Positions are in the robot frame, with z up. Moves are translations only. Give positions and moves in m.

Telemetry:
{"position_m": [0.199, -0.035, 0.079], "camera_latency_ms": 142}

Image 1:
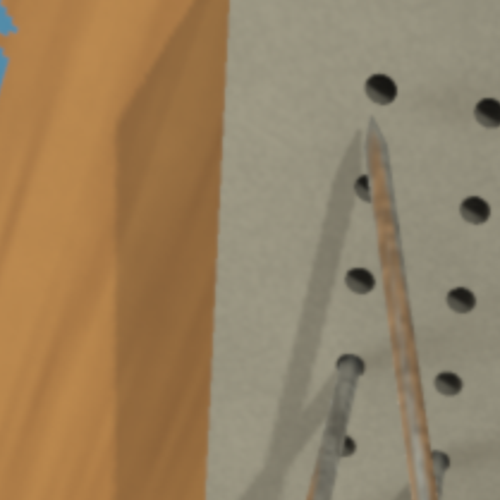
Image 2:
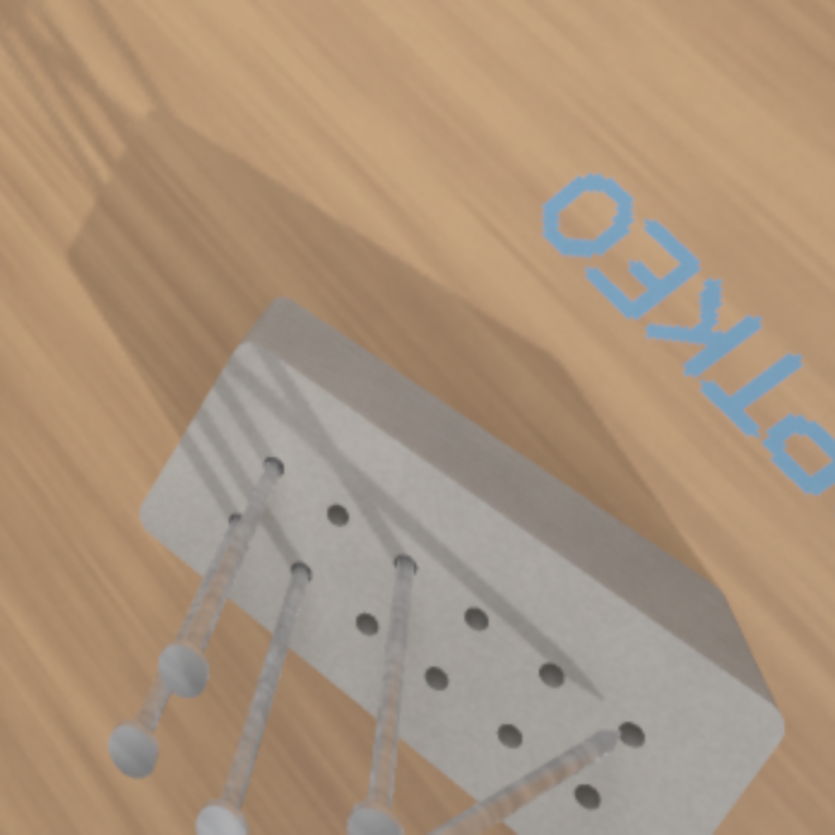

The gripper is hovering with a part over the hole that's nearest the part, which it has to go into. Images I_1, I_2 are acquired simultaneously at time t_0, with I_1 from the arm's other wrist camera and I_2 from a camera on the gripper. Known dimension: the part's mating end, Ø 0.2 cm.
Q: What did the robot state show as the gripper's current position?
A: [0.199, -0.035, 0.079]
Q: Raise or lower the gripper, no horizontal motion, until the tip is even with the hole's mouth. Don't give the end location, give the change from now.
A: [0.000, 0.000, -0.002]
